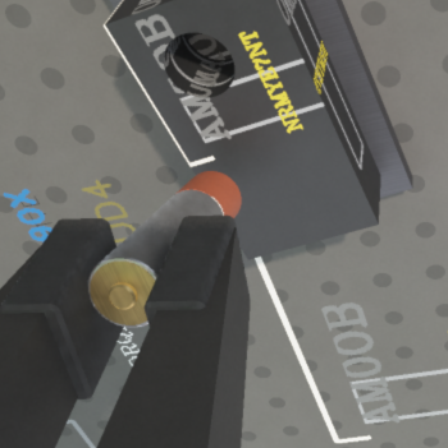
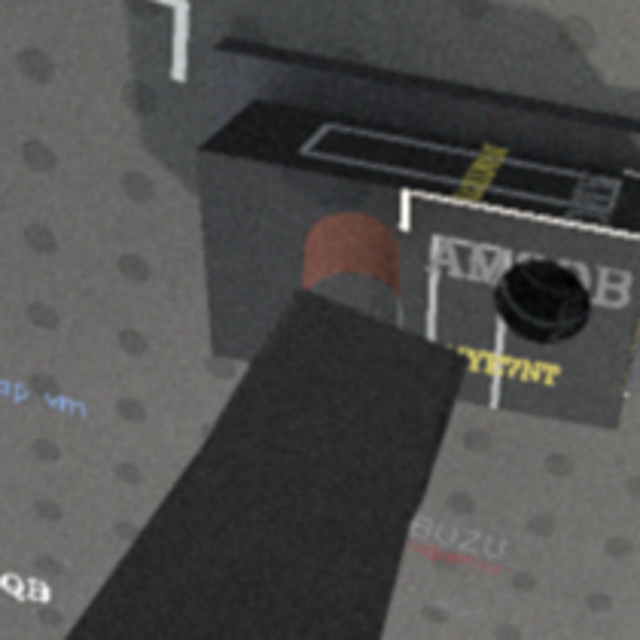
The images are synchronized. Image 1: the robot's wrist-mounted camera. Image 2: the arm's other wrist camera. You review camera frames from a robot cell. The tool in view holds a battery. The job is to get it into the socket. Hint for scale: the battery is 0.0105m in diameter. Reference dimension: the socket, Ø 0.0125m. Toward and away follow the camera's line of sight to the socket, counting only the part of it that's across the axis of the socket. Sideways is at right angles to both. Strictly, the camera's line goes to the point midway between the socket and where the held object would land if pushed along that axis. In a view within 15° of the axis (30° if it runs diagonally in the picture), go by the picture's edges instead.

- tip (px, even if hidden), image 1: [214, 197]
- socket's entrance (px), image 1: [199, 66]
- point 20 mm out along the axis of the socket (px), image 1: [172, 123]
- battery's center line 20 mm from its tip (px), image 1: [180, 233]
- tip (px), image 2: [352, 249]
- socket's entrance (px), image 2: [542, 302]
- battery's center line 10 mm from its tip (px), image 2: [352, 298]
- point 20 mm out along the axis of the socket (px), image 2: [508, 388]
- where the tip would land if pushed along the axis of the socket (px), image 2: [373, 220]
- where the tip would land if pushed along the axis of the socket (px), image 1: [221, 174]
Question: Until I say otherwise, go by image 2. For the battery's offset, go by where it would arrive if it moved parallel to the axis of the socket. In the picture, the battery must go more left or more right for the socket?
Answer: More right
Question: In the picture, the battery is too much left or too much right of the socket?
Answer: Too much left
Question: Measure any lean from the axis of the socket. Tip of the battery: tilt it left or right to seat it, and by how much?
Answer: Right by 18°
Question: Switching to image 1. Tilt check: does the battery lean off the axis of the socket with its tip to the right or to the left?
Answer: right
